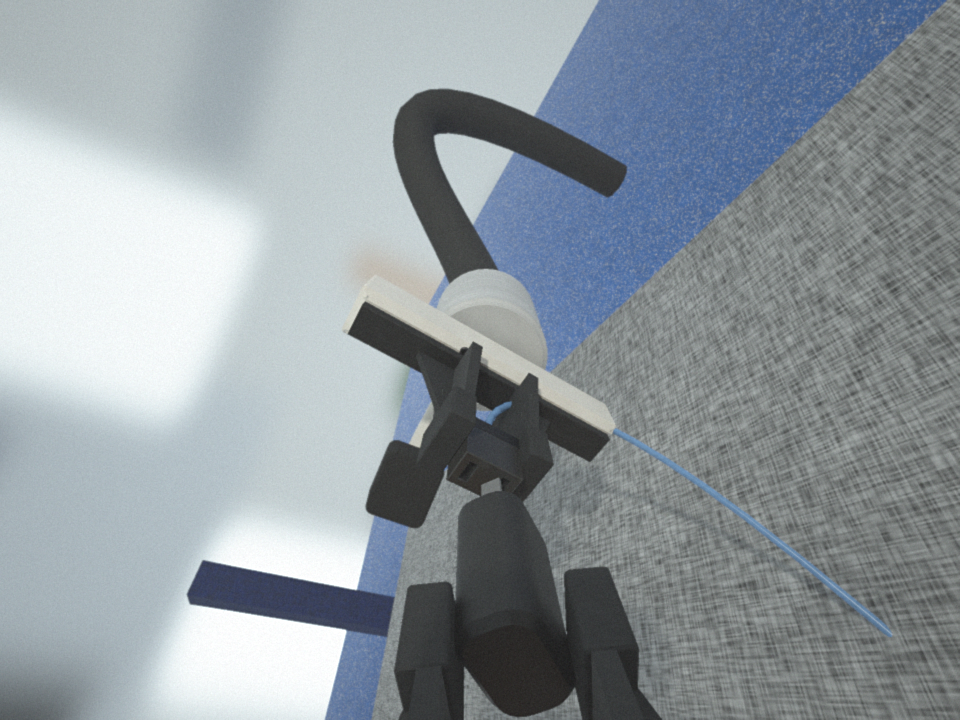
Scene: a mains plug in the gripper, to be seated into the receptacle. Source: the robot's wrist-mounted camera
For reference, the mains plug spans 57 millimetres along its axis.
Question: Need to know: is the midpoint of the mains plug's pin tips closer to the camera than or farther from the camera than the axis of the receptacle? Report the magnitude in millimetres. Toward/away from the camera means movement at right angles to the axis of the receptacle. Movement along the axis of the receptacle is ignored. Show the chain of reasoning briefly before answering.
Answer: Leading end at (499, 496), receptacle at (484, 480)
Gap along the axis ≈ 4.5 mm
Pushed straight in, it lands at (498, 487)
Its miss has a component of 7.6 px farther from the camera
Scale that way ≈ 2.37 px/mm
Offset = 7.6 / 2.37 = 3.2 mm
Answer: 3.2 mm farther

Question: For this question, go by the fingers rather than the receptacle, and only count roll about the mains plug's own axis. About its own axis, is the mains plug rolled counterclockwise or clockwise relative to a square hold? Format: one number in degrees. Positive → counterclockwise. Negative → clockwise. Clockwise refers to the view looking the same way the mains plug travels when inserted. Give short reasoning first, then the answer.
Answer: Across its leading end, its midline runs from (490, 500) to (508, 493)
Square in the fingers, that would run from (489, 497) to (508, 495)
So it's rolled about 20° counterclockwise
Answer: 20

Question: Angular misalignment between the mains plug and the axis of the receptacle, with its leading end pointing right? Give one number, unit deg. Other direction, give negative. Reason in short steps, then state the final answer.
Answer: Leading end at (499, 496)
50 mm back along its center line: (514, 641)
If it were straight, that would be at (505, 653)
The difference has a component of 8.6 px right
At about 4.52 px/mm, that's 8.6 / 4.52 = 1.9 mm
Its back end leans asin(1.9 / 50) = 2° that way, so its leading end points left
Answer: -2

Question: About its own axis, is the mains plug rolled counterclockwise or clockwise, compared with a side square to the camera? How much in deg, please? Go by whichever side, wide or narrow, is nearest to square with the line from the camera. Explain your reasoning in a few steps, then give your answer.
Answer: Across its leading end, its midline runs from (490, 500) to (508, 493)
Square to the camera, that would run from (489, 497) to (508, 495)
So it's rolled about 20° counterclockwise
Answer: 20 degrees counterclockwise

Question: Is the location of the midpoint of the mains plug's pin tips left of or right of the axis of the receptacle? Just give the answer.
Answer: Right

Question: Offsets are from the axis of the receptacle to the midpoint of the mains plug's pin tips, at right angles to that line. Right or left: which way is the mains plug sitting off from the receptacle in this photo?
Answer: right

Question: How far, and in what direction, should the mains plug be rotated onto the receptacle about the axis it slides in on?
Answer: 33 degrees counterclockwise

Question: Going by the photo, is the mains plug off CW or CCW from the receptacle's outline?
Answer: It's off 33° CW.

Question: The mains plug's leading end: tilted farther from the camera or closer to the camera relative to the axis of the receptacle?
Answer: Farther

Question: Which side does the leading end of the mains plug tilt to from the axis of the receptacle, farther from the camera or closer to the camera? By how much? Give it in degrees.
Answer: 4 degrees farther

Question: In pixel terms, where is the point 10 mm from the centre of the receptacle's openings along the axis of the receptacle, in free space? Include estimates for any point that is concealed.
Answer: (484, 501)

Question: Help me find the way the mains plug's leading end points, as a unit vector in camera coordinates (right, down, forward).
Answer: [-0.02, -0.34, 0.94]

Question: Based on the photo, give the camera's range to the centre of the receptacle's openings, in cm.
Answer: 15.1 cm
